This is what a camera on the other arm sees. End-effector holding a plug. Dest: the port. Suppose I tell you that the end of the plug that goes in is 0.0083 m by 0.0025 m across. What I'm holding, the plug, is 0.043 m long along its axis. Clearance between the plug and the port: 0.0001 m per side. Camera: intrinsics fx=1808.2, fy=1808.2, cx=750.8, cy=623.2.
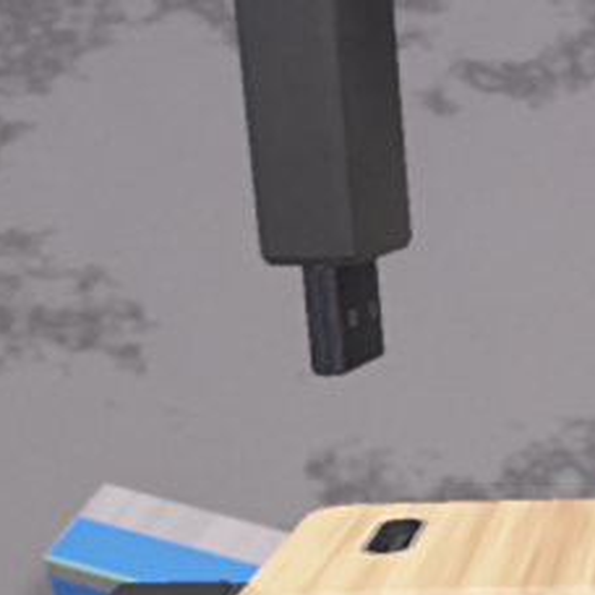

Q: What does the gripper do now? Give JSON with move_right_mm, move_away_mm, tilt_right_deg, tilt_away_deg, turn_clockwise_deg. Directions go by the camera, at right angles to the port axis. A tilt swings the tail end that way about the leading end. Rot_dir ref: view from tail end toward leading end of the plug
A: {"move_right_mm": 1.9, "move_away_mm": 0.2, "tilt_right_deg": 0, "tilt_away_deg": 0, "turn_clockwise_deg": -10}
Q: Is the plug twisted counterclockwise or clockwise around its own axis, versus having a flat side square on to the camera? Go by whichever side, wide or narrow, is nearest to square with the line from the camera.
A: clockwise
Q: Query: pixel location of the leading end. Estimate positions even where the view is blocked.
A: (349,365)
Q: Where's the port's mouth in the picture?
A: (394,536)
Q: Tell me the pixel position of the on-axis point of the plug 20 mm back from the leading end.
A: (319,39)
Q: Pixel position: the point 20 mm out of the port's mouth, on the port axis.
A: (368,231)
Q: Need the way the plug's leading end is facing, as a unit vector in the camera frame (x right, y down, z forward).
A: [0.02, 0.95, 0.31]
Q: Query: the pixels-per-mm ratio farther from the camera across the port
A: 3.9
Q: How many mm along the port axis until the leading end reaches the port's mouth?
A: 12 mm
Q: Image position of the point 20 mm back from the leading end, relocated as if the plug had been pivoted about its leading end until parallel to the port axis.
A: (319,39)
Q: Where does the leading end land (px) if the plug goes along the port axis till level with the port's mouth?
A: (365,539)
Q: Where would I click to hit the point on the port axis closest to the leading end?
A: (379,362)
